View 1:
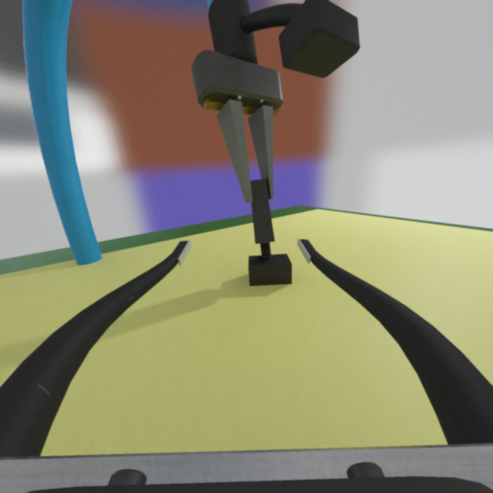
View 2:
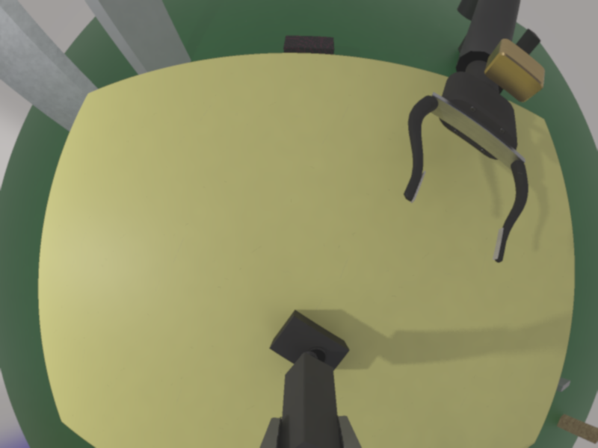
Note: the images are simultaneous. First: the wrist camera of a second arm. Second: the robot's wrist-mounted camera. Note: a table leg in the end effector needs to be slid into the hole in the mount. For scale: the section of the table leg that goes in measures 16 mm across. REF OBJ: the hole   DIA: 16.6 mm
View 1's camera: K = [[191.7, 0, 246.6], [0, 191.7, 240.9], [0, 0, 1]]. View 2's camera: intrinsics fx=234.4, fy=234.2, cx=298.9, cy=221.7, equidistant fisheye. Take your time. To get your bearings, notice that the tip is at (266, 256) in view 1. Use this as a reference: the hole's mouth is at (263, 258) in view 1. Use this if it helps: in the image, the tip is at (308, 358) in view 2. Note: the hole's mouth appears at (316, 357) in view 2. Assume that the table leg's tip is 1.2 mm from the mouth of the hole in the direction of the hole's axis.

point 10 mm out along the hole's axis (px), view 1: (262, 251)
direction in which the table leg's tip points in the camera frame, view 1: [0.14, 0.97, 0.20]
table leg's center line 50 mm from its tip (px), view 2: (309, 392)
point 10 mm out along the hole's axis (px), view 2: (316, 361)
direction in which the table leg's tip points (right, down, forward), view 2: [0.03, 0.06, 1.00]
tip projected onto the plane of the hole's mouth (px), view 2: (308, 358)
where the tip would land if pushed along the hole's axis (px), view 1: (266, 256)
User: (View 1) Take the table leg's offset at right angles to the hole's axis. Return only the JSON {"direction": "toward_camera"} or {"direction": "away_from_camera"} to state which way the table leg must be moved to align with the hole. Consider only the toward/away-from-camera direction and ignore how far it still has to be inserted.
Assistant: {"direction": "toward_camera"}
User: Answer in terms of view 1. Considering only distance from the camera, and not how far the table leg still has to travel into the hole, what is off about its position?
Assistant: It is too far from the camera
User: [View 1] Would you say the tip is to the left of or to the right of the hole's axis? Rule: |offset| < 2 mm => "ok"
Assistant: right
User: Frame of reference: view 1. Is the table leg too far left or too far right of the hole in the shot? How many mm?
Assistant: Right, 5.1 mm
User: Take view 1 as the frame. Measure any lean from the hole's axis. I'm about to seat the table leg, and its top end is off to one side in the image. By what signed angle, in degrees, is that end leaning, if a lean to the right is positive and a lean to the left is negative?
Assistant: -4°
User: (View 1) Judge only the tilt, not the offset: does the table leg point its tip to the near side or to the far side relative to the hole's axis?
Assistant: near side
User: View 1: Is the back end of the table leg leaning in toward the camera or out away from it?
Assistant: away
